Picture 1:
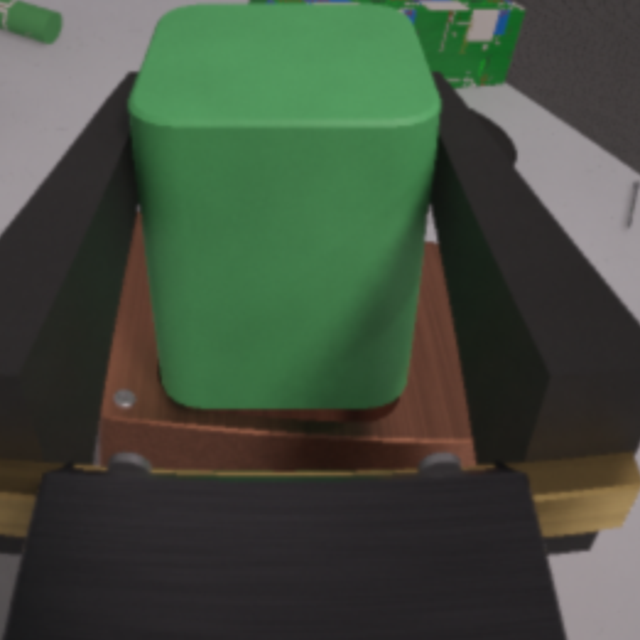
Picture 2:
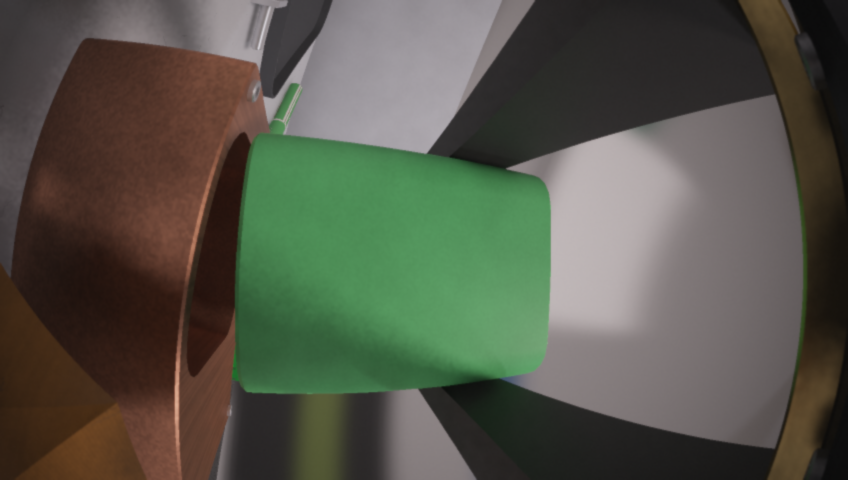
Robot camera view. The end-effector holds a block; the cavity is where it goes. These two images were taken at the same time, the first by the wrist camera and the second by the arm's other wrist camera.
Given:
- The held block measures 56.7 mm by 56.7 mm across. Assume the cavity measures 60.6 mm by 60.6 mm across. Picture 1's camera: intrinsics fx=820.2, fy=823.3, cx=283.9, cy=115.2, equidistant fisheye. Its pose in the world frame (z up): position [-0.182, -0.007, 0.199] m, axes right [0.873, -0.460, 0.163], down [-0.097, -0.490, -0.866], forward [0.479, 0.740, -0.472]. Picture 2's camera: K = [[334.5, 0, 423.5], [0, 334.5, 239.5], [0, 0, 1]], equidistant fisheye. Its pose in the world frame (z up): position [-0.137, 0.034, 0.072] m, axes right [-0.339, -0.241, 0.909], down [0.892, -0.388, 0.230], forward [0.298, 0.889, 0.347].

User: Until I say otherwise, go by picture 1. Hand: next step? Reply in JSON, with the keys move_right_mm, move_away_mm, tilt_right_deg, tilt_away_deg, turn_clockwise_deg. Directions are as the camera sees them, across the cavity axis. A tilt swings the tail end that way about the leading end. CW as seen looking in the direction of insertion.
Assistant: {"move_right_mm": -1.4, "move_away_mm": 7.6, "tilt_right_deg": 9, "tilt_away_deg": 1, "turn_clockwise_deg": -3}
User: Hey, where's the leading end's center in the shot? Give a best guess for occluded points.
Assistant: (284, 325)
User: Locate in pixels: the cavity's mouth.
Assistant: (277, 329)
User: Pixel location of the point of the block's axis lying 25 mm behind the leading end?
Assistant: (284, 245)
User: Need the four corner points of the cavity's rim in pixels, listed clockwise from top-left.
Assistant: (170, 246), (374, 267), (406, 424), (153, 406)
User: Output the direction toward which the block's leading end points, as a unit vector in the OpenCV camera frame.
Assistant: [0.00, 0.88, 0.48]
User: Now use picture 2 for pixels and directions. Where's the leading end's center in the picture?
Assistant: (254, 262)
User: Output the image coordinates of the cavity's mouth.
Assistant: (228, 254)
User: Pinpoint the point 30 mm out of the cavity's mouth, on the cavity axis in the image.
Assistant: (326, 277)
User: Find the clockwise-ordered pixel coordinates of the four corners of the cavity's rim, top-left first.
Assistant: (239, 116), (264, 176), (231, 330), (184, 392)
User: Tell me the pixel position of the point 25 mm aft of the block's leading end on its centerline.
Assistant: (344, 267)
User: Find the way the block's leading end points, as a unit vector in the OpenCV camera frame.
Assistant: [-0.93, -0.07, -0.37]
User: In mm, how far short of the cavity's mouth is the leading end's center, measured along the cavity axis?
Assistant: 9.0 mm
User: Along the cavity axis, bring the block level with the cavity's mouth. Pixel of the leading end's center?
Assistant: (223, 254)
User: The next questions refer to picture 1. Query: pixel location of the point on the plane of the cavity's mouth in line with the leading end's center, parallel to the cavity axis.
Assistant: (278, 350)
